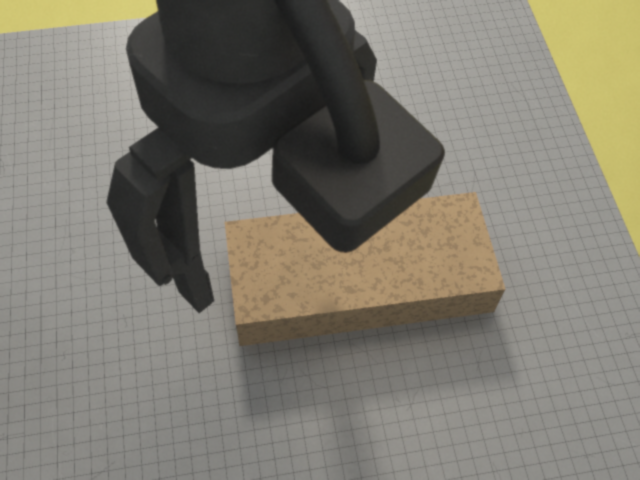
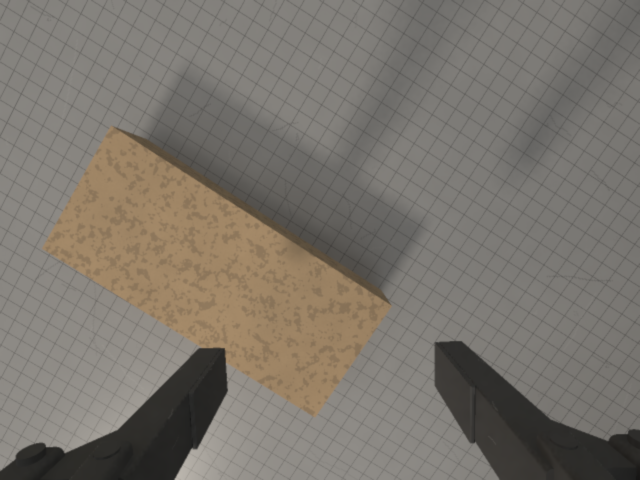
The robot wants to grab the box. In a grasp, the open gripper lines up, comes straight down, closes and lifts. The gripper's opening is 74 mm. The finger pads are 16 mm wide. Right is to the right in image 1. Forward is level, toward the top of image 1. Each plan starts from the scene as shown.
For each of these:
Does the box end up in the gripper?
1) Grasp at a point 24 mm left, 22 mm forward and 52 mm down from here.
No
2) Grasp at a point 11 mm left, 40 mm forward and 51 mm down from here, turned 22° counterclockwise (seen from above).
No
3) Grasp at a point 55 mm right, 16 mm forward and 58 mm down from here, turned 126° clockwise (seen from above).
Yes
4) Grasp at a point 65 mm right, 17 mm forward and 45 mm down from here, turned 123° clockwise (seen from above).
Yes
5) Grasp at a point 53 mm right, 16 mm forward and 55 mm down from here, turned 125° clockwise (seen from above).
Yes
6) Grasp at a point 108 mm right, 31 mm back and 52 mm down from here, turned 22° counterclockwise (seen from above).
No
